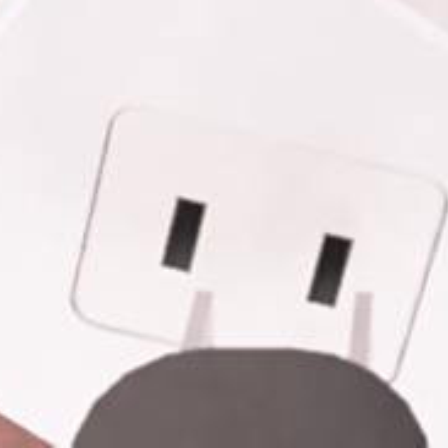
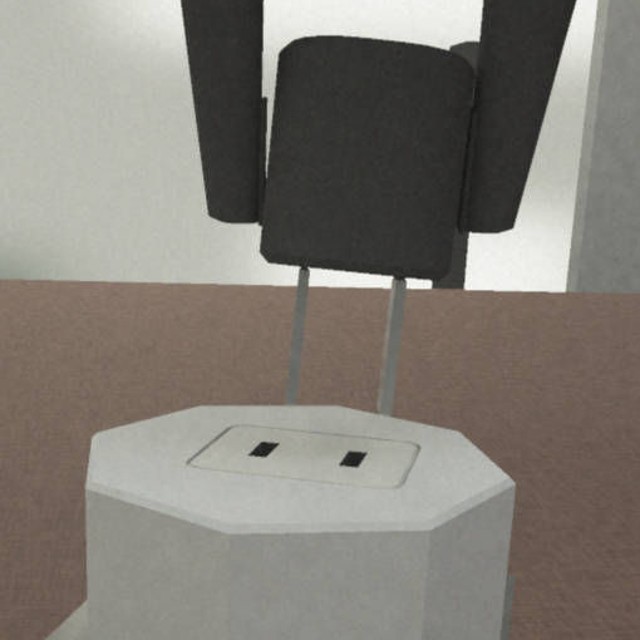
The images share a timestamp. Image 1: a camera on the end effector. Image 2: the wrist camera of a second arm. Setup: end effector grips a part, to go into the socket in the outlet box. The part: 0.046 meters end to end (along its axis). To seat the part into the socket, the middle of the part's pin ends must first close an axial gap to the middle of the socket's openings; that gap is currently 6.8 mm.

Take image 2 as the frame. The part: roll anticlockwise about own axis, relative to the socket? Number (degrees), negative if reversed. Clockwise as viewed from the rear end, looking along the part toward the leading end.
13.4
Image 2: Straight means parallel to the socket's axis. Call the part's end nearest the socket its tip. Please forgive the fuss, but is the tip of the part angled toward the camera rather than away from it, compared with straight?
Yes
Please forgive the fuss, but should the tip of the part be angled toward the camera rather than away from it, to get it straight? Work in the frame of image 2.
No
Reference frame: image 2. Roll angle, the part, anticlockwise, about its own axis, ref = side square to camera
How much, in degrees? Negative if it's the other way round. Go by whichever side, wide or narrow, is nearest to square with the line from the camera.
3.0
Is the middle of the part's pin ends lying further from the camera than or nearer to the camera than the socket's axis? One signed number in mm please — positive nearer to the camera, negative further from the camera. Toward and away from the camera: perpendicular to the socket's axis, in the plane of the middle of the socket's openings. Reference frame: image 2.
0.5
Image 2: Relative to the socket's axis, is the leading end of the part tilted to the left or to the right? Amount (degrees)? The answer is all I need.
3.5° left
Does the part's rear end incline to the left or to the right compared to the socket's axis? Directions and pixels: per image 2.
right
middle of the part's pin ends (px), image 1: [285, 322]
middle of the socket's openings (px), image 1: [256, 252]
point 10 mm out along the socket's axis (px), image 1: [231, 345]
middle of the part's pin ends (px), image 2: [337, 408]
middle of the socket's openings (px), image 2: [308, 454]
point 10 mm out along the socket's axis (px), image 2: [311, 383]
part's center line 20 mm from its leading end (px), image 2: [353, 259]
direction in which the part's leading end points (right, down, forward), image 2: [-0.10, 0.98, 0.17]
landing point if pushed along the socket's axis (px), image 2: [334, 456]
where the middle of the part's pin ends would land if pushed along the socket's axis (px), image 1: [299, 261]
